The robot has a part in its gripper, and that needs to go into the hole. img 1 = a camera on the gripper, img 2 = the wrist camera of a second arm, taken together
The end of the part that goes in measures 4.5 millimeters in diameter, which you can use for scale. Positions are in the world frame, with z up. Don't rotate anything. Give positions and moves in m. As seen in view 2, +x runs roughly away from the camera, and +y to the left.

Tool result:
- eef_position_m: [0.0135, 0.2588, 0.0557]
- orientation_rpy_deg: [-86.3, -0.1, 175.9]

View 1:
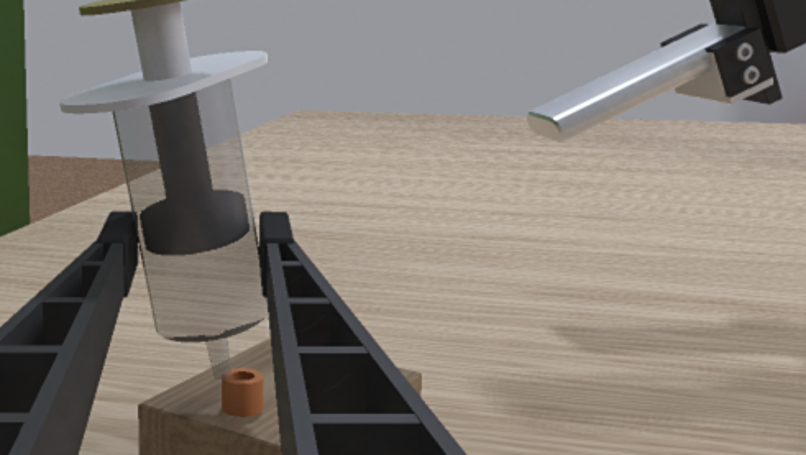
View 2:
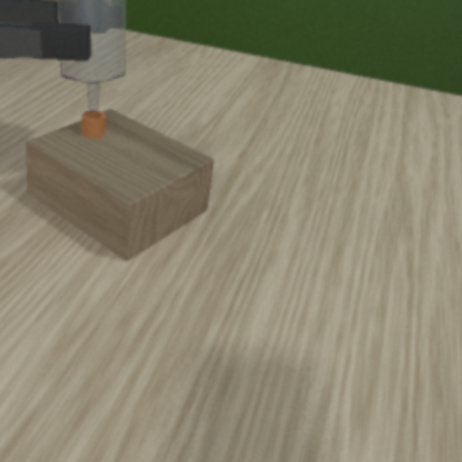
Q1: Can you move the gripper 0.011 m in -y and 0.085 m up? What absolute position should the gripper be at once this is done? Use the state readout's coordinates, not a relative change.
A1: [0.0135, 0.2478, 0.1407]
